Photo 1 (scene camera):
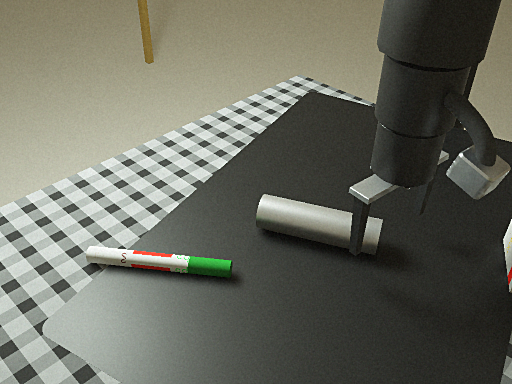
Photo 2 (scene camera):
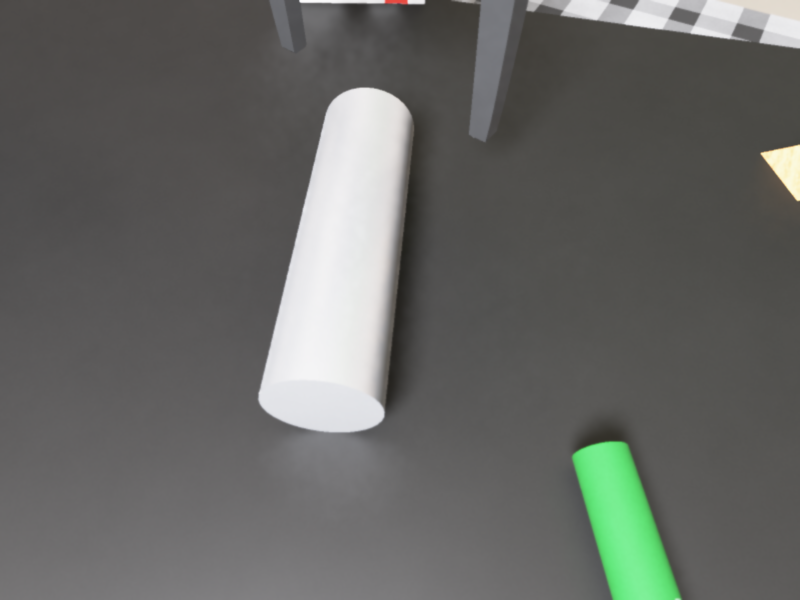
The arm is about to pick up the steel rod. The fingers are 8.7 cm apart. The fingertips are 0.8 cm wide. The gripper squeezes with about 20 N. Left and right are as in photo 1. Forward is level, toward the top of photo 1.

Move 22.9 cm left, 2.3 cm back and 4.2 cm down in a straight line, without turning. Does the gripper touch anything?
Yes.
